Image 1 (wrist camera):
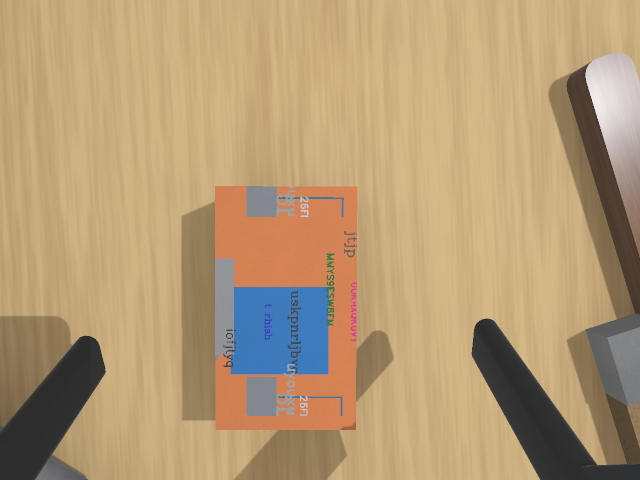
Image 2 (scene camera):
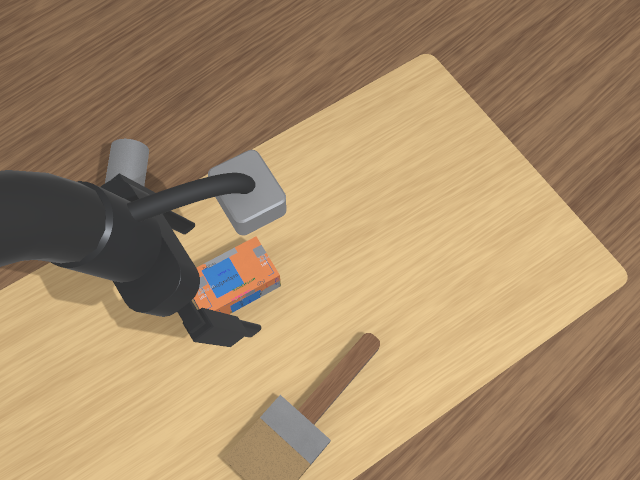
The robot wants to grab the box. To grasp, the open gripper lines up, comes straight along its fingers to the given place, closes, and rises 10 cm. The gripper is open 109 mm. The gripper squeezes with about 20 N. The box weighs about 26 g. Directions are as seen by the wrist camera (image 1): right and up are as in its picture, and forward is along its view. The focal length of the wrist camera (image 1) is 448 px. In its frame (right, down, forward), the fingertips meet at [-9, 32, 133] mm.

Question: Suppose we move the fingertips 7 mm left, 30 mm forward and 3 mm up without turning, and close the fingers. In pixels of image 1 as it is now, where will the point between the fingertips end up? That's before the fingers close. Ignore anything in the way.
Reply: [275, 319]

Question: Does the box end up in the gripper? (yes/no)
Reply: yes
